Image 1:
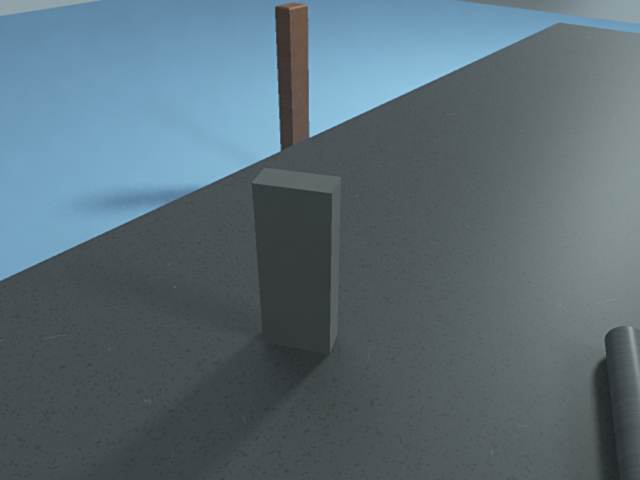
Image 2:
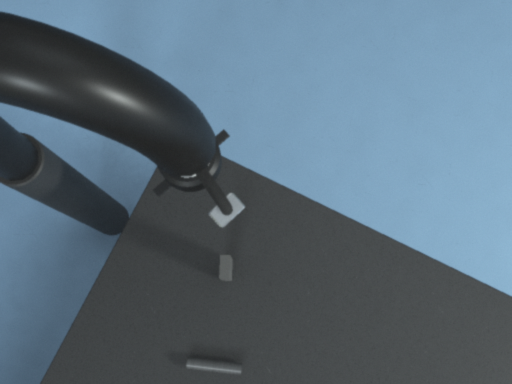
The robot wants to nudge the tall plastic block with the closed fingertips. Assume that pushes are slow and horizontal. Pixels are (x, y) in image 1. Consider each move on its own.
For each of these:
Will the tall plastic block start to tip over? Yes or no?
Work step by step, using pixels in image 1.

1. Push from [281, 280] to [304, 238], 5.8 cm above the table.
Center of mass: [298, 266]
The push is 5.8 cm up, and the edge of the base is 0.8 cm past the center of mass.
Tipping takes table friction over about 0.1, and most tables have more.
Answer: Yes

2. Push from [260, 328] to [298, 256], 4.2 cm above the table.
Center of mass: [298, 266]
The push is 4.2 cm up, and the edge of the base is 0.8 cm past the center of mass.
Tipping takes table friction over about 0.2, and most tables have more.
Answer: Yes
